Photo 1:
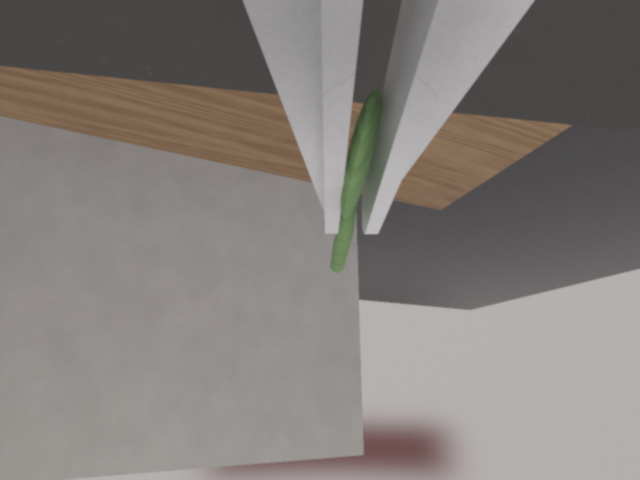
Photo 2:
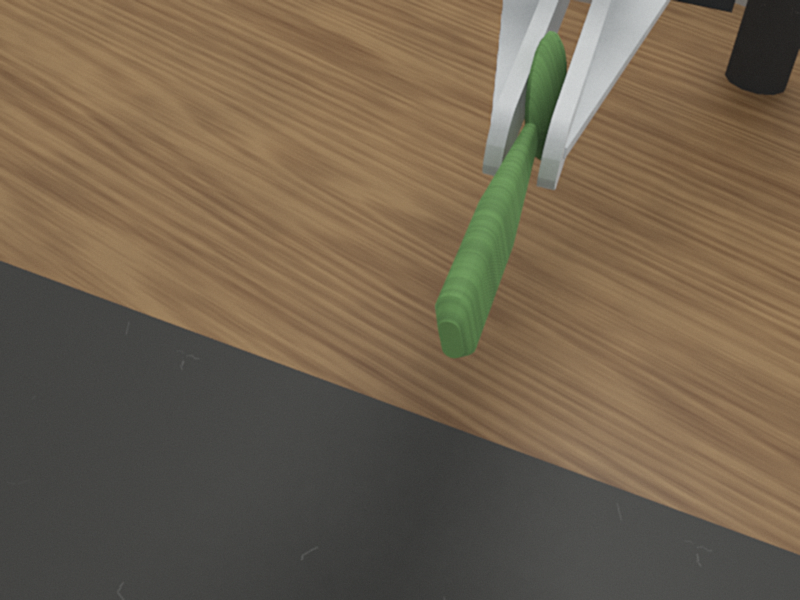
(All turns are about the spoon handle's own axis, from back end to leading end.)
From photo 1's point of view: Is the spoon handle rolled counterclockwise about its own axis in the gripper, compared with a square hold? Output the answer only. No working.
no
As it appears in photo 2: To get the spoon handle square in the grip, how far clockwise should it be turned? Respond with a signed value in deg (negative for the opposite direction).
16
